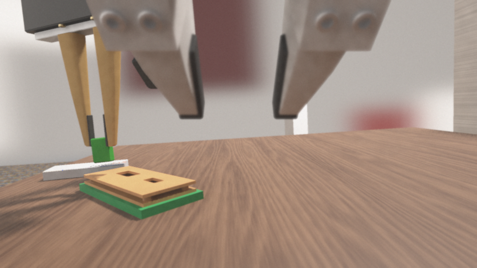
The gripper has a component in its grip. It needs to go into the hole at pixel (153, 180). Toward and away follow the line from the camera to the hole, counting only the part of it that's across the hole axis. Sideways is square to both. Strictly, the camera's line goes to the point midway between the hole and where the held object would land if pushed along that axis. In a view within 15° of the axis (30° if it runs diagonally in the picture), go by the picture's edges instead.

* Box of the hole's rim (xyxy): [142, 177, 164, 183]
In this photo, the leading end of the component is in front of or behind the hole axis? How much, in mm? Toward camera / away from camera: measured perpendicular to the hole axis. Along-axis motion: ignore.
Hard to tell from this view: somewhere between 38.0 mm behind and 51.0 mm behind. A closer look or another angle would help.
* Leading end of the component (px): (104, 162)
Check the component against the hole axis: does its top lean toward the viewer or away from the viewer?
Away
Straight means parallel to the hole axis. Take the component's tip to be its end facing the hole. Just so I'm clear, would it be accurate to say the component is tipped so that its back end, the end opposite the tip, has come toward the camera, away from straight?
No
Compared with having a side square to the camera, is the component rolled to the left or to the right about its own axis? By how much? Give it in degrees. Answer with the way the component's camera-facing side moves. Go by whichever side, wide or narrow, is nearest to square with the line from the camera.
Left, 31°
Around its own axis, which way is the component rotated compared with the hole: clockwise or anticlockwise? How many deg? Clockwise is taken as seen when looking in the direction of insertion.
Anticlockwise, 39°
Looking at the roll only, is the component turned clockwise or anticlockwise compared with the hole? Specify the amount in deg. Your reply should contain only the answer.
Anticlockwise, 39°
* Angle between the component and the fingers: 5°
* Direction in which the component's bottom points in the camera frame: [0.12, 0.99, 0.03]
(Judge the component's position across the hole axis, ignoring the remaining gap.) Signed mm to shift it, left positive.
-33.6 mm
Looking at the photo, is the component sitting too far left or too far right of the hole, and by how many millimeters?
Too far left, 33.6 mm
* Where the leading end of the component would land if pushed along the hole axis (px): (105, 173)
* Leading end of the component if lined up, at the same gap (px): (152, 166)
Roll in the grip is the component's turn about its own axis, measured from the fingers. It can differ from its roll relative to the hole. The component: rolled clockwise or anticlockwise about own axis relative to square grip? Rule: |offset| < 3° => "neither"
Anticlockwise
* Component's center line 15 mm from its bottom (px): (101, 144)
